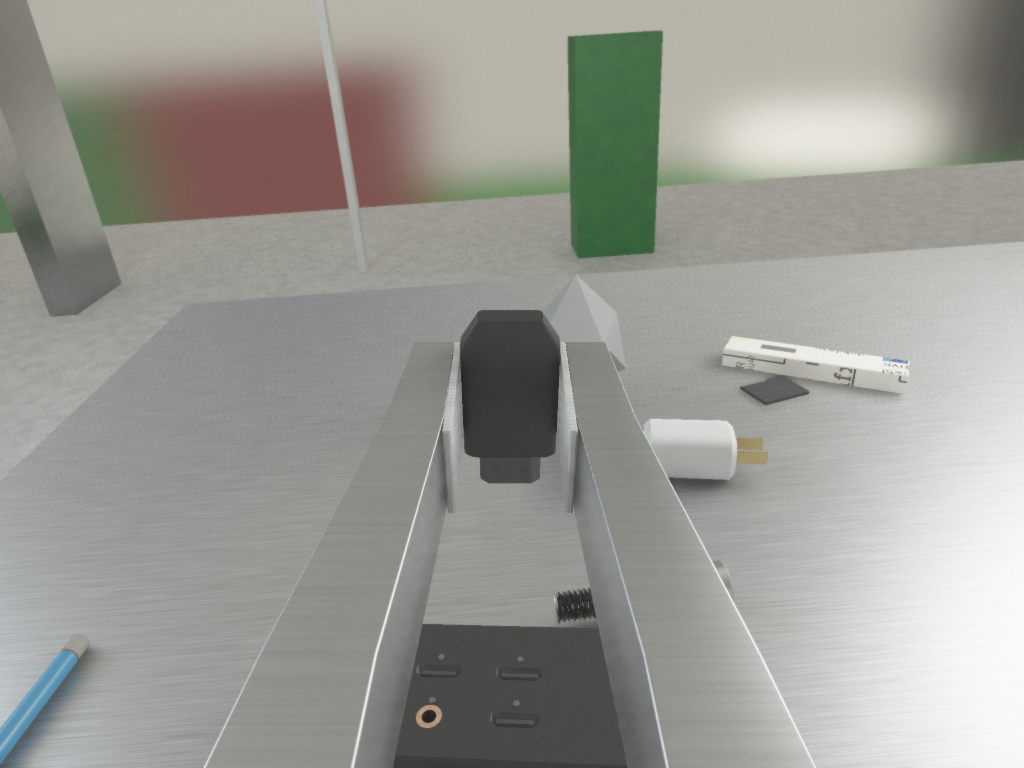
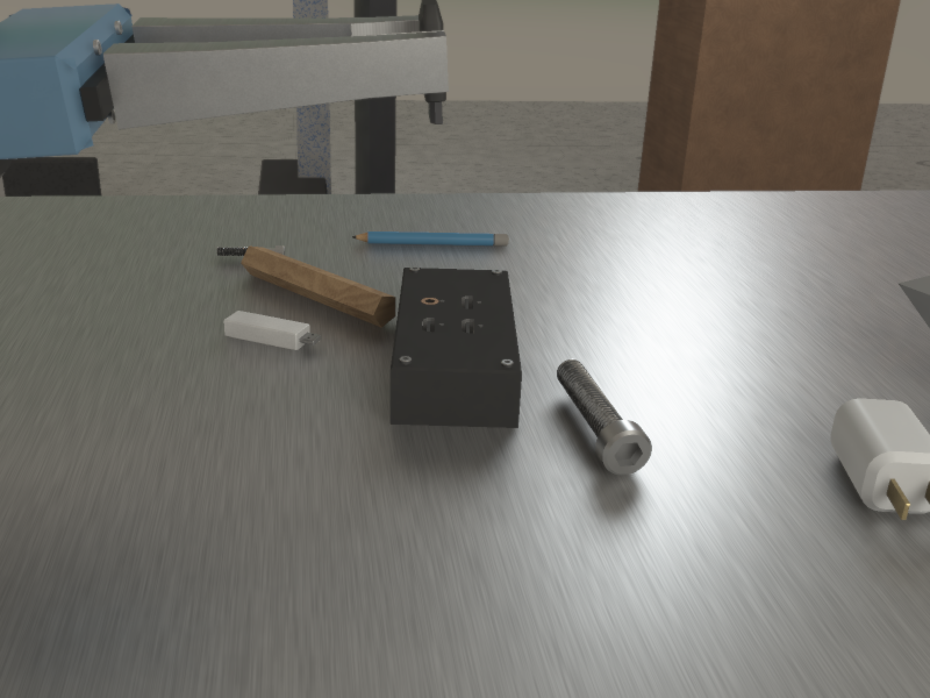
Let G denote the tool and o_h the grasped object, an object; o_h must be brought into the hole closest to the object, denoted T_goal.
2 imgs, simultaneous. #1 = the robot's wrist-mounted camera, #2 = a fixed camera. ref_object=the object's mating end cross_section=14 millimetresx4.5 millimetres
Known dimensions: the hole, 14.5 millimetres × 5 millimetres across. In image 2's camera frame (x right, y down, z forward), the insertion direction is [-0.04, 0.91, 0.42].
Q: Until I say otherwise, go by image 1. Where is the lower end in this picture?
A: [510, 478]
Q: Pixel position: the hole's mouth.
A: [515, 719]
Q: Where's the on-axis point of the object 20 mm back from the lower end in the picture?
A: [510, 407]
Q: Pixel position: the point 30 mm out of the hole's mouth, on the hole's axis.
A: [508, 647]
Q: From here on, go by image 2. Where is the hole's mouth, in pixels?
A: [428, 324]
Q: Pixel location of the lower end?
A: [435, 119]
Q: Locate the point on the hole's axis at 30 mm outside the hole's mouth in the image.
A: [430, 256]
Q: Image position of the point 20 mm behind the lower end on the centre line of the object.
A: [432, 65]
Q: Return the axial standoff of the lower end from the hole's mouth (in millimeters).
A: 85.4
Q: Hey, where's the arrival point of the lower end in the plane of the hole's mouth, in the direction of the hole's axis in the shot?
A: [430, 328]
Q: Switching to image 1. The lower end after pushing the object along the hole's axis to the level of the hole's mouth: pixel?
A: [527, 718]
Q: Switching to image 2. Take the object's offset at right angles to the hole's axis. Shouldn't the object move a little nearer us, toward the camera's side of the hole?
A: No
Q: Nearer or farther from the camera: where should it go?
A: farther
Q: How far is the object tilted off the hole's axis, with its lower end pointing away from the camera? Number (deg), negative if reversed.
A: 4
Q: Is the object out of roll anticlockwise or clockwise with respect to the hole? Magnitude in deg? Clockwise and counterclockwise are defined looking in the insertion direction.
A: 5 degrees anticlockwise
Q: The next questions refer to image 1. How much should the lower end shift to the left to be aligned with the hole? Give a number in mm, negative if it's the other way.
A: 3.6
